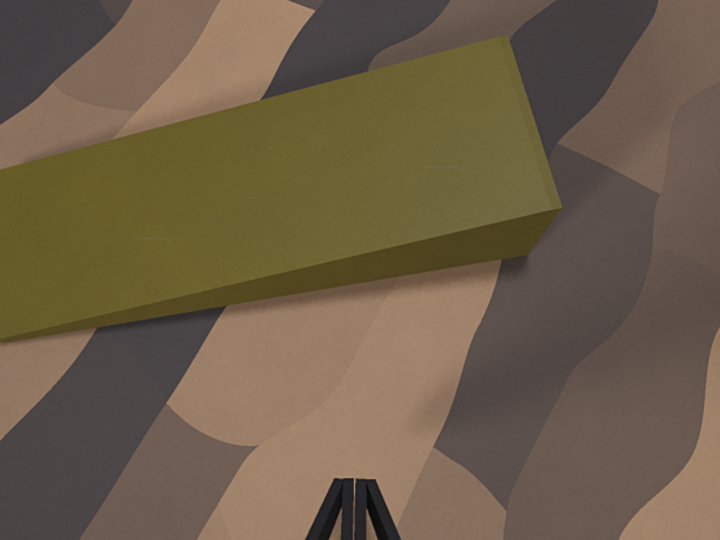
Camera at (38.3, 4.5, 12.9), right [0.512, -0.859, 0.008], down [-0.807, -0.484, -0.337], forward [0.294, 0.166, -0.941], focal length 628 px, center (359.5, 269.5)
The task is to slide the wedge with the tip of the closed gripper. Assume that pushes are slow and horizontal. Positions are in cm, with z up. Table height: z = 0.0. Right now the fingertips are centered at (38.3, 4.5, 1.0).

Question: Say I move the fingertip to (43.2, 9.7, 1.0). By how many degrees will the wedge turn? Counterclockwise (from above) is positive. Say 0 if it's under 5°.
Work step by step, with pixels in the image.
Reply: The push goes from (354, 489) to (264, 152).
In the image, it goes mostly up.
The center of mass is at (324, 187).
The push's line passes left of the center of mass.
Pushing up, left of the center of mass, turns it clockwise.
Answer: -32
